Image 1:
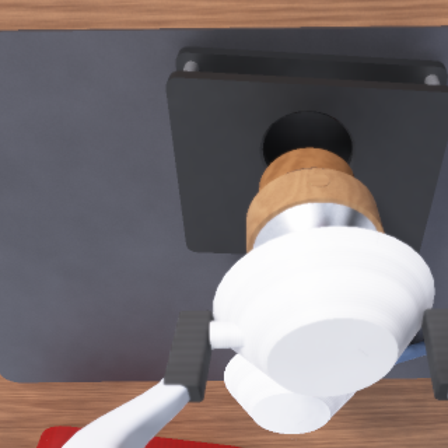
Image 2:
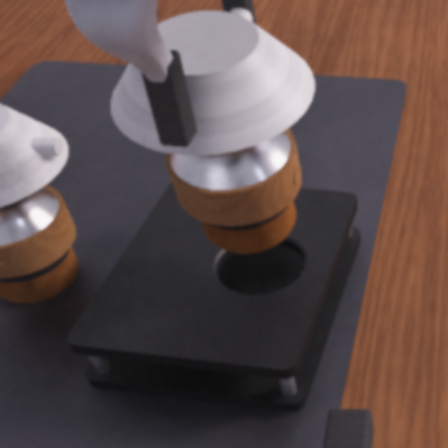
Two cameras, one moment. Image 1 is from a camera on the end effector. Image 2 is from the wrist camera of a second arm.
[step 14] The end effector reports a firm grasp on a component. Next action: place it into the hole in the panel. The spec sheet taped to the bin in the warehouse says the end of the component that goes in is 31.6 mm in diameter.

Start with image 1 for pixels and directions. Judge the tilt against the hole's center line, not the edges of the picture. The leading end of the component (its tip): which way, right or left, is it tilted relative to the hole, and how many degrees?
Left, 6°
